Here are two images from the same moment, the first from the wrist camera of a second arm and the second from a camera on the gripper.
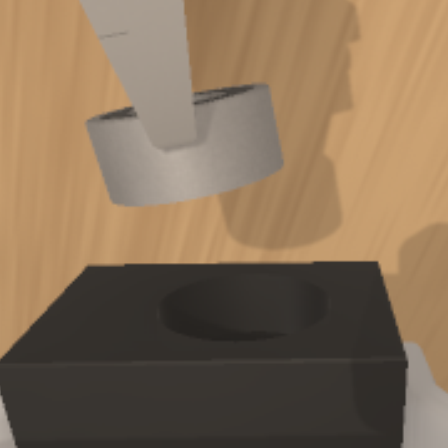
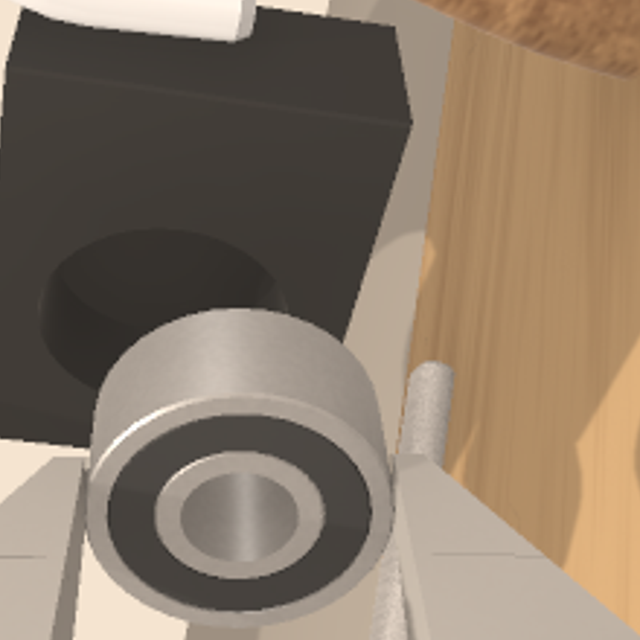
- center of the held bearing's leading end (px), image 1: (198, 179)
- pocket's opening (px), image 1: (245, 303)
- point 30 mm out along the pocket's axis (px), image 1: (231, 116)
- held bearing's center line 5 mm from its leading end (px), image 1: (190, 148)
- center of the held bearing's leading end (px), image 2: (237, 425)
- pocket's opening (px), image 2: (163, 322)
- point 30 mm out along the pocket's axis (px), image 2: (146, 554)
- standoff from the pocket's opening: 19.3 mm
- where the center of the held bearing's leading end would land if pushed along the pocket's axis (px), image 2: (238, 287)
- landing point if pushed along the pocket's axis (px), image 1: (209, 287)
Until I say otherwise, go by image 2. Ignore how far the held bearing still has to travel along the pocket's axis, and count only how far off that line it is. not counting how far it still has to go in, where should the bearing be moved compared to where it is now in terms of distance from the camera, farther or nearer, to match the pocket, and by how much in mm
farther, 6.2 mm
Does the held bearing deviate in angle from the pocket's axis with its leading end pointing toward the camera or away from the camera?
away
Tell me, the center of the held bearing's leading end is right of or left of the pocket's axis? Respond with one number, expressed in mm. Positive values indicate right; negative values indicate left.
8.6
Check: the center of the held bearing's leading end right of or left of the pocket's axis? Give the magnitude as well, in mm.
right, 8.6 mm
